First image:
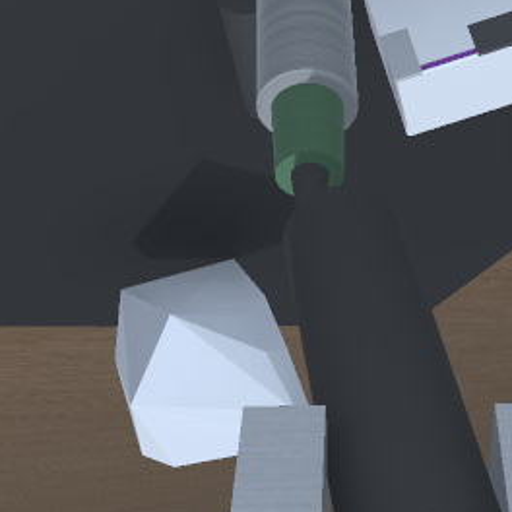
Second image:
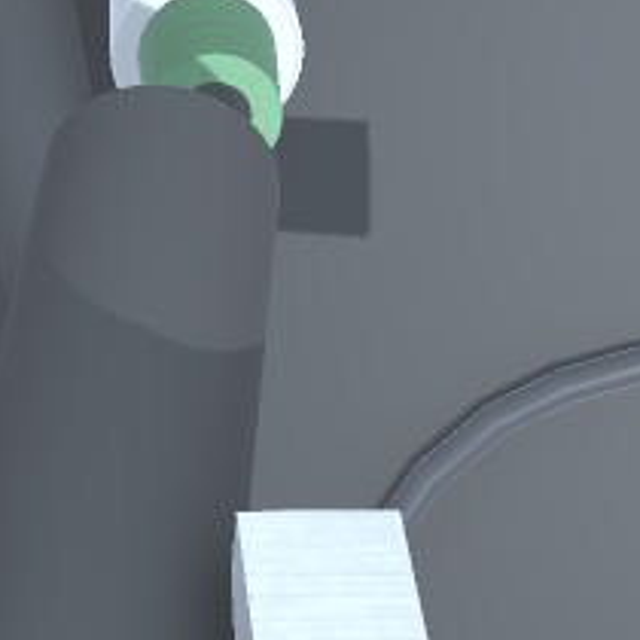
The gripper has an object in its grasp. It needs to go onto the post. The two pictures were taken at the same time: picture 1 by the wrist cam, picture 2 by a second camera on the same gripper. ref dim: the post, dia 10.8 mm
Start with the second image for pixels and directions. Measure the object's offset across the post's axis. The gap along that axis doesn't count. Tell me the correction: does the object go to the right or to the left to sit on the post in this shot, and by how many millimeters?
To the right, 4 millimeters
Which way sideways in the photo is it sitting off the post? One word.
left
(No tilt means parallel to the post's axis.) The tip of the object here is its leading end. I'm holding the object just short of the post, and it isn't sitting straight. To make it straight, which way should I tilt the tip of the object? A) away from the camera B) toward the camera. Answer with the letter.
A
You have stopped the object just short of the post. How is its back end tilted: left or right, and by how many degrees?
Left, 8.6°
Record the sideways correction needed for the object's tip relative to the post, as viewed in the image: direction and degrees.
Left, 8.6°
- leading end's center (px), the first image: (342, 233)
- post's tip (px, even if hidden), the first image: (311, 223)
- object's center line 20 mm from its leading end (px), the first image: (368, 331)
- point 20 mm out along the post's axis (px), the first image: (315, 348)
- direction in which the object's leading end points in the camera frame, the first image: [-0.18, -0.60, 0.78]
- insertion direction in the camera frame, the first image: [-0.06, -0.79, 0.61]
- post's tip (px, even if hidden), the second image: (220, 163)
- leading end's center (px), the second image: (161, 179)
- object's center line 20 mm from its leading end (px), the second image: (127, 380)
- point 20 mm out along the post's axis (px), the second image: (237, 293)
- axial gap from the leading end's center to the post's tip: 2 mm
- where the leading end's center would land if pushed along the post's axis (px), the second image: (160, 166)
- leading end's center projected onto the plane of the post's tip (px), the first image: (341, 220)
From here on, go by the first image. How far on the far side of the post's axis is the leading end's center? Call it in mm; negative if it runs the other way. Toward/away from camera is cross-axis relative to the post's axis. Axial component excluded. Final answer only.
0
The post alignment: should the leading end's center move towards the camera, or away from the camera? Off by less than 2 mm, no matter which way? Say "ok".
ok
